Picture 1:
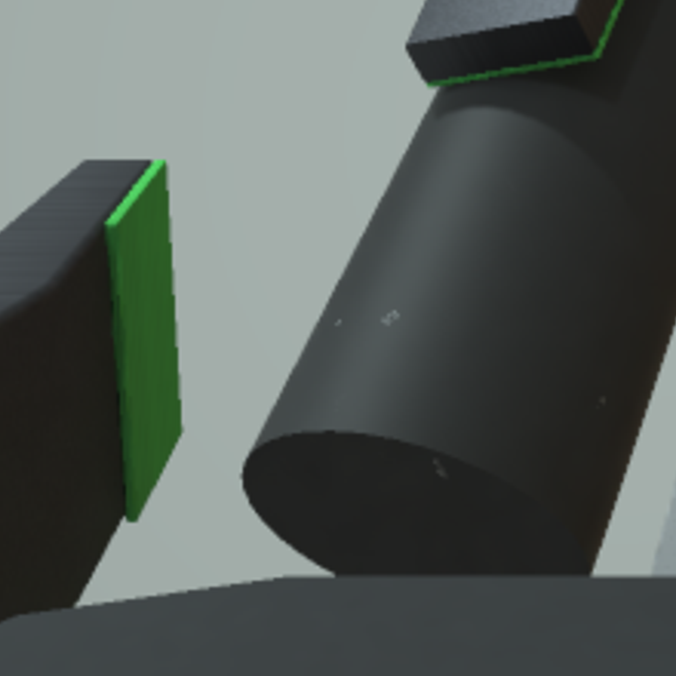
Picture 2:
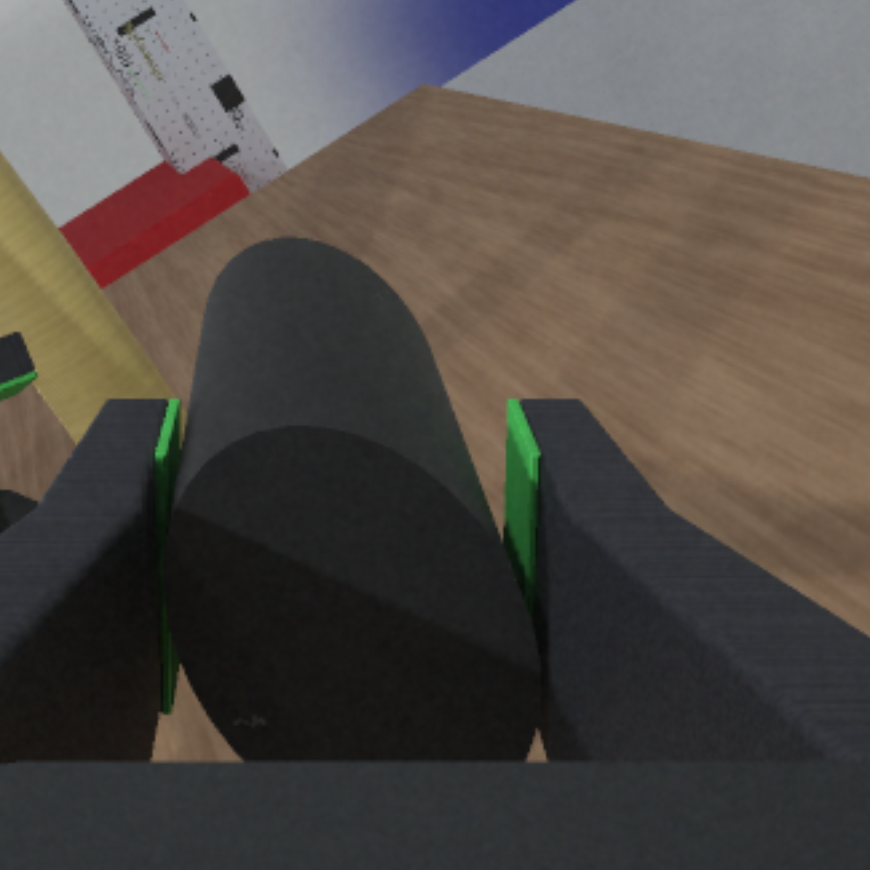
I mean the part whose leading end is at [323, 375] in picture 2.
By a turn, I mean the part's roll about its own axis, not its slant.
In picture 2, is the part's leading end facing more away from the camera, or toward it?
Away

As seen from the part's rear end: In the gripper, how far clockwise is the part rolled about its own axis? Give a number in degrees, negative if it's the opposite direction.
-30.9

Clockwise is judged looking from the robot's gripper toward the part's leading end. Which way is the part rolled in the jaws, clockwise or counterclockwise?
Counterclockwise

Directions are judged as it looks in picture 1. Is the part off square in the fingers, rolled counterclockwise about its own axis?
No
